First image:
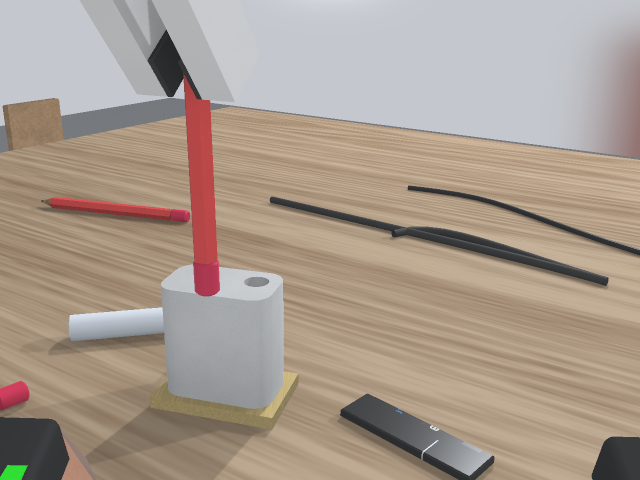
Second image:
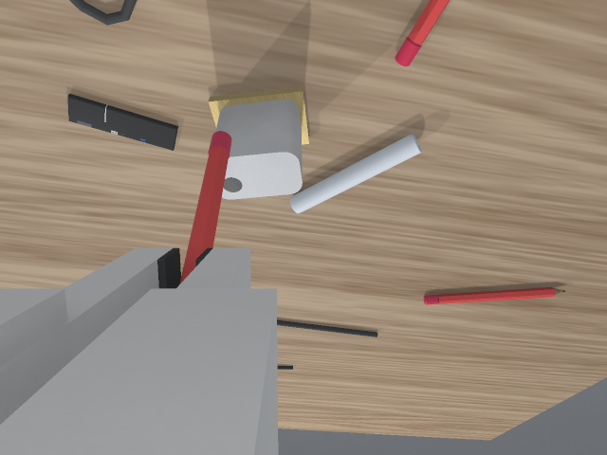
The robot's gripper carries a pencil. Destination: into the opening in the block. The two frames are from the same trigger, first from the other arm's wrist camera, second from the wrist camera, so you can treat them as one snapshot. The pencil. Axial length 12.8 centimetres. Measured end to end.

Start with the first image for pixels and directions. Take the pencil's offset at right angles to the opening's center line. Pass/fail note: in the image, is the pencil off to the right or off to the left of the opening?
Off to the left
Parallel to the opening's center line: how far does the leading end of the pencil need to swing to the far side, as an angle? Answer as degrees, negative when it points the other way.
0
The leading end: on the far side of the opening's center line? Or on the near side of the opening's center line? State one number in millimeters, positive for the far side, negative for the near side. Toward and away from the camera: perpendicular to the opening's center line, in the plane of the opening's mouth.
-31
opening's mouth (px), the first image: (256, 281)
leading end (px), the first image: (207, 292)
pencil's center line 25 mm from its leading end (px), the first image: (204, 227)
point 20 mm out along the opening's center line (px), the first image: (255, 236)
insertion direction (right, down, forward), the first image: [-0.01, 0.94, 0.34]
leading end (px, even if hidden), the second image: (222, 138)
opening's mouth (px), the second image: (232, 185)
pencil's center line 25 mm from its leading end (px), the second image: (214, 174)
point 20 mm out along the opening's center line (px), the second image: (228, 211)
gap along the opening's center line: 10 mm
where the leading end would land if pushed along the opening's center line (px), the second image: (224, 125)
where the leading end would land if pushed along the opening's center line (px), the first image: (208, 317)
